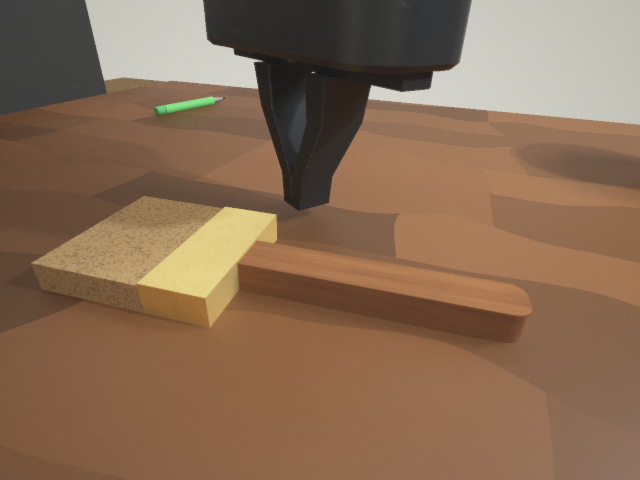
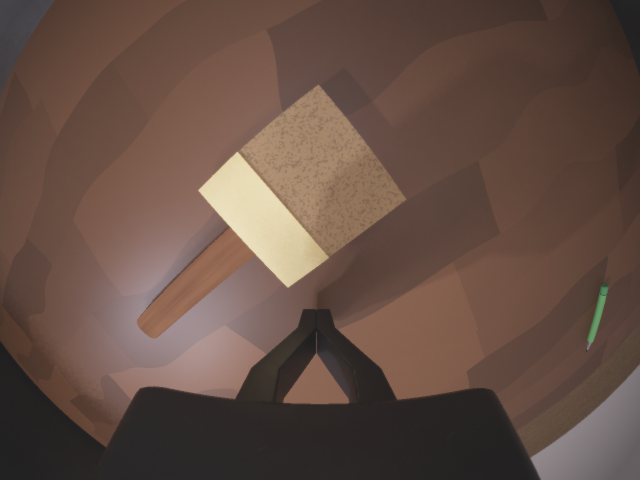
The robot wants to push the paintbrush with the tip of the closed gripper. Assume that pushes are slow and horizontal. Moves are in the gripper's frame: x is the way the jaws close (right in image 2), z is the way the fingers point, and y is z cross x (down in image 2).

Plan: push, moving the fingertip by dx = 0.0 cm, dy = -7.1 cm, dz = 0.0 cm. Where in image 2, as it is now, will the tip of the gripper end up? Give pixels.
(316, 195)

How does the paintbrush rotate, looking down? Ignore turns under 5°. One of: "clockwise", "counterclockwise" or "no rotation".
counterclockwise
